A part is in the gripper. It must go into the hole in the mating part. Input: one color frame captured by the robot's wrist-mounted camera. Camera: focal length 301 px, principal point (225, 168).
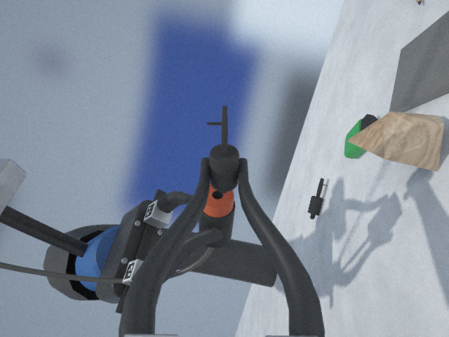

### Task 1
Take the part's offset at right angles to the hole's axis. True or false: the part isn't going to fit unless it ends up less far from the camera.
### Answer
False
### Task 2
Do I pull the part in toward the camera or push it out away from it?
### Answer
Push it out away from the camera, 1.4 mm.
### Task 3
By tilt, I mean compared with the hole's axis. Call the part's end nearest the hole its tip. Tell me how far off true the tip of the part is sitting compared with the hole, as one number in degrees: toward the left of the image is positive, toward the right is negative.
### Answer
-2.7°
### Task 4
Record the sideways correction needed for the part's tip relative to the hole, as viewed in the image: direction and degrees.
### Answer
Left, 2.7°
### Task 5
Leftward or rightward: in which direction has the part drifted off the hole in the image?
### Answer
Rightward
